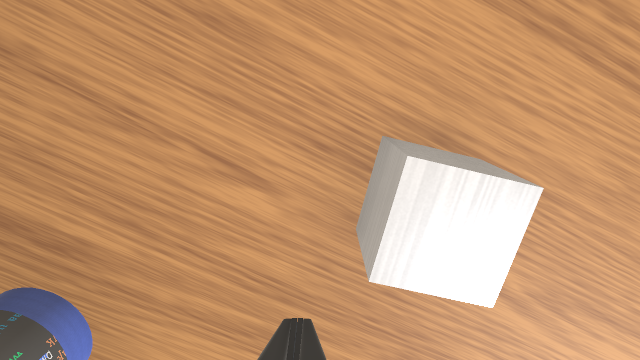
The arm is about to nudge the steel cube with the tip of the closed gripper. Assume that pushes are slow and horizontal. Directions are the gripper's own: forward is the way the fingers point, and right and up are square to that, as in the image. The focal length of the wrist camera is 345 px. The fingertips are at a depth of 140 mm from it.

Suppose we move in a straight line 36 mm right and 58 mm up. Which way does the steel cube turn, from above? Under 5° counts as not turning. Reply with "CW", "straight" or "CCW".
CW
